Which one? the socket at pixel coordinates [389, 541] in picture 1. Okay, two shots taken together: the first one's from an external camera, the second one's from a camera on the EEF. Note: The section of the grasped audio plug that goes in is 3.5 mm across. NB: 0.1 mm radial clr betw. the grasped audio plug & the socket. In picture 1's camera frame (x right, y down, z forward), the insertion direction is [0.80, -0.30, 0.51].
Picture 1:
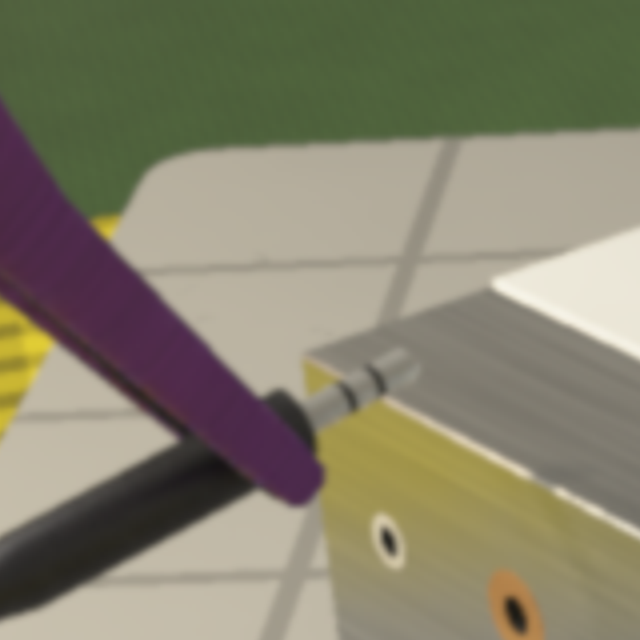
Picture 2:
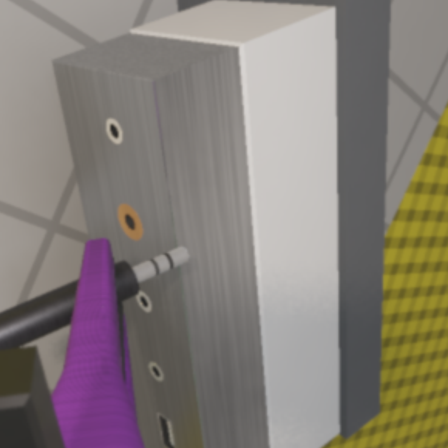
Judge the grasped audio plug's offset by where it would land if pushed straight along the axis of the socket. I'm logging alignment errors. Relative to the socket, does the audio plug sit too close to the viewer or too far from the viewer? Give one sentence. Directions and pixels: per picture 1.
It sits too close to the viewer.
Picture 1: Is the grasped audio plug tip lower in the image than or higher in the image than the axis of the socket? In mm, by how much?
Higher, 16 mm
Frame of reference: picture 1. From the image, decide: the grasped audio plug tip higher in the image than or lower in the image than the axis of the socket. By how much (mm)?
Higher, 16 mm
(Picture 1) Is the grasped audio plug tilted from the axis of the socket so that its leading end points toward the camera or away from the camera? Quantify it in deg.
Toward, 4°
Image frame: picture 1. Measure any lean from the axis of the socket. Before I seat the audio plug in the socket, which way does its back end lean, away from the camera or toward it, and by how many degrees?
Away from the camera, by 4 degrees.
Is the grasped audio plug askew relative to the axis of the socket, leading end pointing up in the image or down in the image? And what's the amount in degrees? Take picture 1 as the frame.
Up, 8°
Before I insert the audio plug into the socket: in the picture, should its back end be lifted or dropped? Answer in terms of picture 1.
Lifted
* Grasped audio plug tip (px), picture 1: (410, 362)
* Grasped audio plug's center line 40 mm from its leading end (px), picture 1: (70, 545)
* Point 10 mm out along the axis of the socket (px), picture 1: (309, 572)
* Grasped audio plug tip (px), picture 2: (185, 253)
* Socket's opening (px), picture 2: (114, 131)
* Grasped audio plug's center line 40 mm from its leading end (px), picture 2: (16, 326)
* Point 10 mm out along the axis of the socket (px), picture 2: (79, 145)
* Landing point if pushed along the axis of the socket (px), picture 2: (207, 241)
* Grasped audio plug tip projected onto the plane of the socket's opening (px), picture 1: (464, 342)
